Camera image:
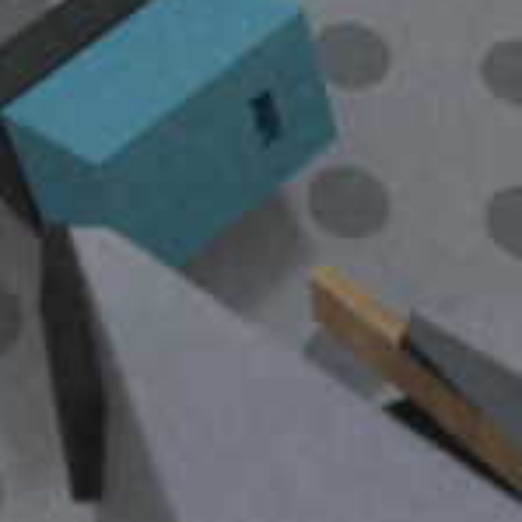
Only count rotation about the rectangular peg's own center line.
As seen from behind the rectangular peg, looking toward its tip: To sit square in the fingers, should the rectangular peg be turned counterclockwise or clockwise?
Clockwise
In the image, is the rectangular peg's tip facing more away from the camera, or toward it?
Away
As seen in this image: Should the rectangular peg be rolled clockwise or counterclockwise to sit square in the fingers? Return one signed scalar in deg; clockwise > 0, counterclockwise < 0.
18
